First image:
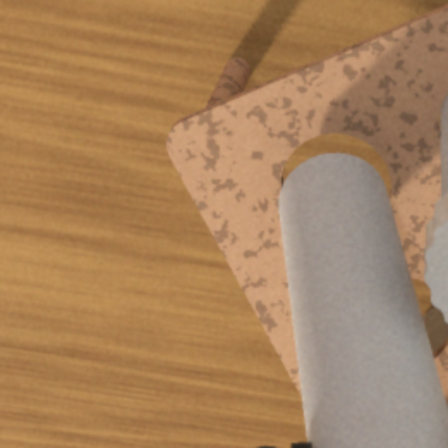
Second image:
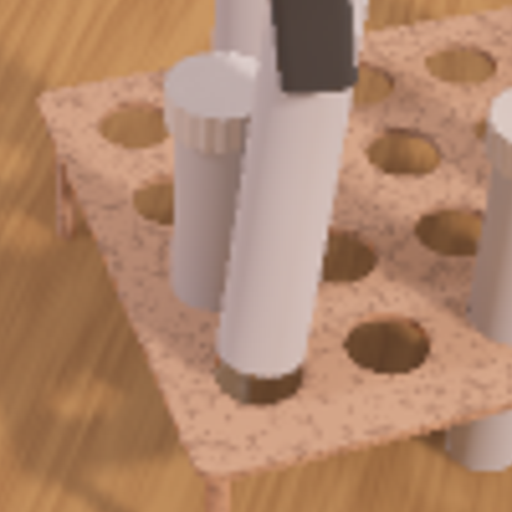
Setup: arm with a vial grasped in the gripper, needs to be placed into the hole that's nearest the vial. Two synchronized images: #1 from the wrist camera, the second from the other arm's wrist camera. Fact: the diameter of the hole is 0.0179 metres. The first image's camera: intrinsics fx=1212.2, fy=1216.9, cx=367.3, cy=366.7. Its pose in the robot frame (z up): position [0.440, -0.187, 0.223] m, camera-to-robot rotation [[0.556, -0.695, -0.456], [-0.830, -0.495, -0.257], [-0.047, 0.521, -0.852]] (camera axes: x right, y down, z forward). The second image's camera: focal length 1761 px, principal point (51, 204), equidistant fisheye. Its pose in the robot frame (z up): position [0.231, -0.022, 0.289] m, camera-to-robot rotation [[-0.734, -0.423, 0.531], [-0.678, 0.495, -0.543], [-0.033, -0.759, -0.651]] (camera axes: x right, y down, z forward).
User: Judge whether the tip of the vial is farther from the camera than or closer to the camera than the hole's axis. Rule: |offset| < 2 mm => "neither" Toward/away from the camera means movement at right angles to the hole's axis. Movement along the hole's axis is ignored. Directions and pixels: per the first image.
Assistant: neither

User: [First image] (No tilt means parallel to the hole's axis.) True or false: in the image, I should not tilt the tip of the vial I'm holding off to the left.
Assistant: True

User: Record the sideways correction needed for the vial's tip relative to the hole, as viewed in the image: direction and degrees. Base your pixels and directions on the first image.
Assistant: Right, 10.1°

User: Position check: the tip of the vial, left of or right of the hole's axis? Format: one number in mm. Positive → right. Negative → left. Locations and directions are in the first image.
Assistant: -0.2

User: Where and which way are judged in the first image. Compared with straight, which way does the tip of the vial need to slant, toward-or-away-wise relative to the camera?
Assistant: Away from the camera
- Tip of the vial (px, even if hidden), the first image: (332, 200)
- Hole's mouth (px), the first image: (336, 186)
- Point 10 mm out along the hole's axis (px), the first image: (331, 211)
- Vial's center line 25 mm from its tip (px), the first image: (349, 284)
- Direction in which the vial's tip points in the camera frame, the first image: [-0.12, -0.58, 0.80]
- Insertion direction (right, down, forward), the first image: [0.05, -0.52, 0.85]
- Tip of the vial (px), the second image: (260, 353)
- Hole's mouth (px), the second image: (258, 372)
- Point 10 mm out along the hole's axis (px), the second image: (261, 336)
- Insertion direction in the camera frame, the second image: [0.03, 0.76, 0.65]
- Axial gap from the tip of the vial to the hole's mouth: 5.6 mm
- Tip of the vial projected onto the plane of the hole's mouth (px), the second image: (258, 373)
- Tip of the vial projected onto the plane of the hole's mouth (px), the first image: (335, 186)

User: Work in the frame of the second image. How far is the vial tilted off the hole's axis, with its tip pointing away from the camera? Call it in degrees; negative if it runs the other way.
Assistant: -9.4
